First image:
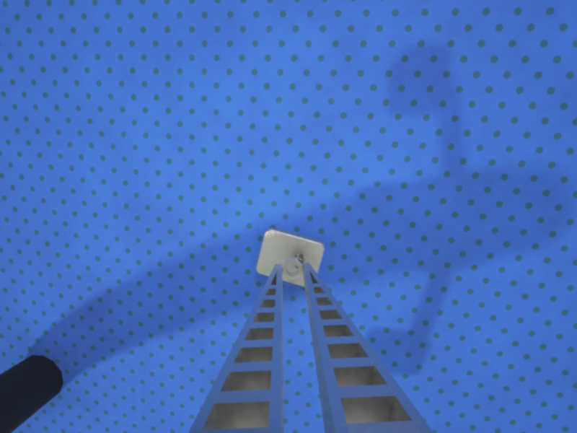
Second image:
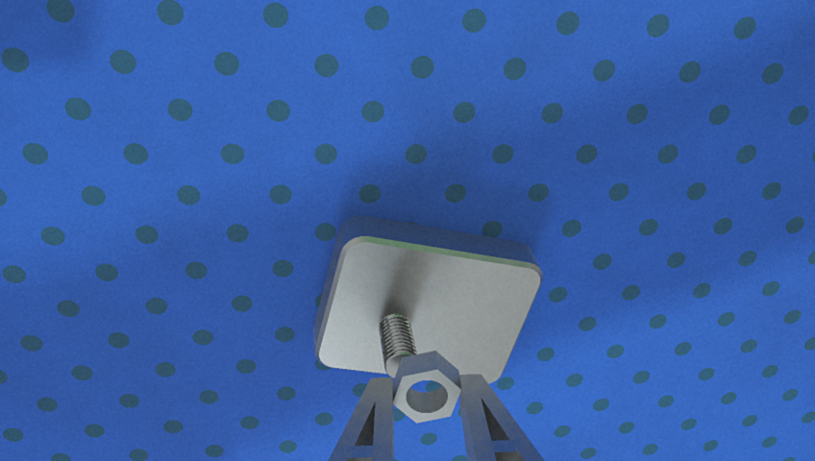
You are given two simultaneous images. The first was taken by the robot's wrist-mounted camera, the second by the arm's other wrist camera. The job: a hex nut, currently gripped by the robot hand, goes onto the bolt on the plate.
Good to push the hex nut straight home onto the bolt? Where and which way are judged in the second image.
Not yet. Swing the hex nut's tail end 5 deg right and 5 deg away from the camera, pivoting on its leading end. Shift the hex nut 0.46 cm left. Then guide it straight on.
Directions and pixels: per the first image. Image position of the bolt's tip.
(298, 263)
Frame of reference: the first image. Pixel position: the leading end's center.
(292, 266)
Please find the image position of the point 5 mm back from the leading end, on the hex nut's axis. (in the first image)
(292, 269)
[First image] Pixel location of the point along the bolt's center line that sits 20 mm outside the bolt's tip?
(297, 274)
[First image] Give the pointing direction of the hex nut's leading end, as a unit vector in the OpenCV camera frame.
[-0.01, -0.20, 0.98]
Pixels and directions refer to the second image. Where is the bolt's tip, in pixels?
(402, 366)
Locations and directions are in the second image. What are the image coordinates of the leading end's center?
(425, 376)
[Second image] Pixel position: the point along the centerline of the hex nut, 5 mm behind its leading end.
(426, 391)
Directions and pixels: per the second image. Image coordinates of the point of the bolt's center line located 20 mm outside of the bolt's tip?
(414, 434)
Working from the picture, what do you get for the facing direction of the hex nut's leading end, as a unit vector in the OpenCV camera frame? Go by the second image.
[-0.02, -0.46, 0.89]
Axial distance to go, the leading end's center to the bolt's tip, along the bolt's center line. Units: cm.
0.44 cm
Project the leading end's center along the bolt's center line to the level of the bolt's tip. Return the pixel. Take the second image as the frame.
(422, 362)
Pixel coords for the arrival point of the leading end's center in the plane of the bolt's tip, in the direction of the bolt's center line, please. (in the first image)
(292, 264)
